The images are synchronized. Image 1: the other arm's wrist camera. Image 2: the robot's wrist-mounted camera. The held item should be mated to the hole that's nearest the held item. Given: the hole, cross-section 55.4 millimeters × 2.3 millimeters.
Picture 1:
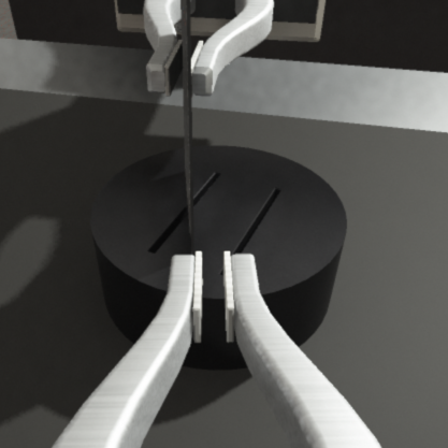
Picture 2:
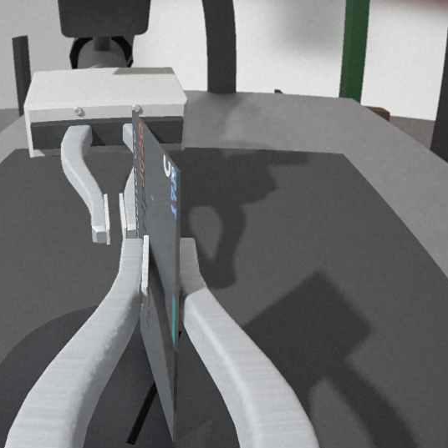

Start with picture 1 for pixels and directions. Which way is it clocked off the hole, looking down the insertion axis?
Counterclockwise

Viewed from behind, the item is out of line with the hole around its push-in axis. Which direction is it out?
Counterclockwise

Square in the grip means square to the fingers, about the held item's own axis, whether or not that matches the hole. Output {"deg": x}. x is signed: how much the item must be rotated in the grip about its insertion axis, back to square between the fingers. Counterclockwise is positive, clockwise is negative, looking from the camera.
{"deg": -12}

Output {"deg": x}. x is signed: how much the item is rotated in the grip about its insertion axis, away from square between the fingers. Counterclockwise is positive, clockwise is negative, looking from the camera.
{"deg": 12}

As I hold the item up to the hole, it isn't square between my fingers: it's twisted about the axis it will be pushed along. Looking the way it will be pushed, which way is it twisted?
Counterclockwise
